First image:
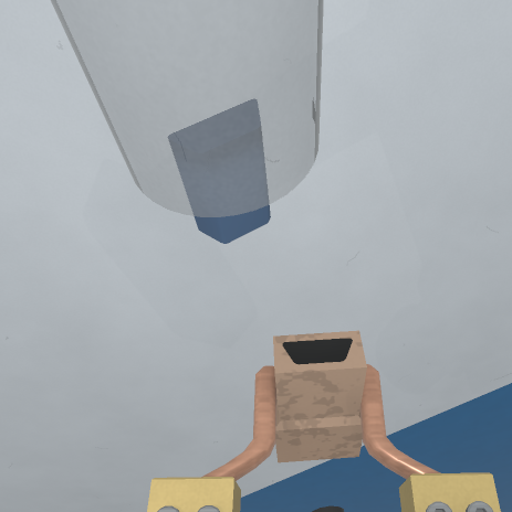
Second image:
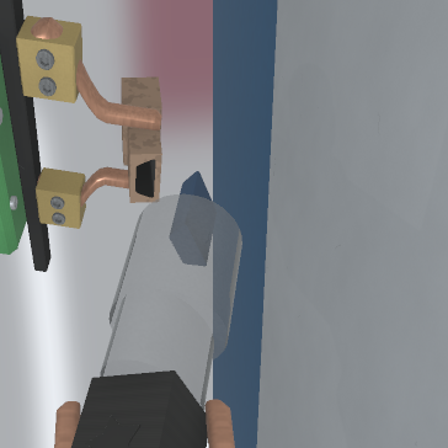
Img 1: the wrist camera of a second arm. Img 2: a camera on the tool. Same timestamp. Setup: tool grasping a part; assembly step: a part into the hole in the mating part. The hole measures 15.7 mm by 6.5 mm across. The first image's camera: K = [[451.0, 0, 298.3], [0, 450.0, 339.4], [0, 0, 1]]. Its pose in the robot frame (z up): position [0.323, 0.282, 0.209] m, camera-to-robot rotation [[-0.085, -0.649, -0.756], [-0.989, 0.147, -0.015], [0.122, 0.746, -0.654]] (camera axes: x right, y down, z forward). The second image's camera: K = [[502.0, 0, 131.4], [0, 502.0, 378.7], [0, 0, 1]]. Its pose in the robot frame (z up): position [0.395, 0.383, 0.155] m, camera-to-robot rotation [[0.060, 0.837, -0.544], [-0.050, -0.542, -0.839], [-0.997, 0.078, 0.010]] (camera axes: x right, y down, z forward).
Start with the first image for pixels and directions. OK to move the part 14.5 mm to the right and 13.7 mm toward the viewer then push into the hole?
No. Tilt the part's rear end 15° away from the viewer, pivoting on its leading end. Twist it 28° clockwise, as seen from its rear end. Then make that move, and guide it straight in.
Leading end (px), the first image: (240, 223)
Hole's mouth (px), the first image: (318, 351)
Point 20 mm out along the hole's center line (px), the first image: (320, 283)
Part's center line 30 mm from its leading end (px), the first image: (211, 77)
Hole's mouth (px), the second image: (145, 179)
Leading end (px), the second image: (198, 194)
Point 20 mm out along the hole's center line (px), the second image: (148, 222)
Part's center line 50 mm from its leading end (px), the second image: (167, 331)
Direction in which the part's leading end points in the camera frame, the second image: [0.21, -0.84, 0.49]
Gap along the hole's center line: 24.6 mm
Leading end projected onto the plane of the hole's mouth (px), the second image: (190, 139)
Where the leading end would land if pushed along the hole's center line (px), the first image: (252, 310)
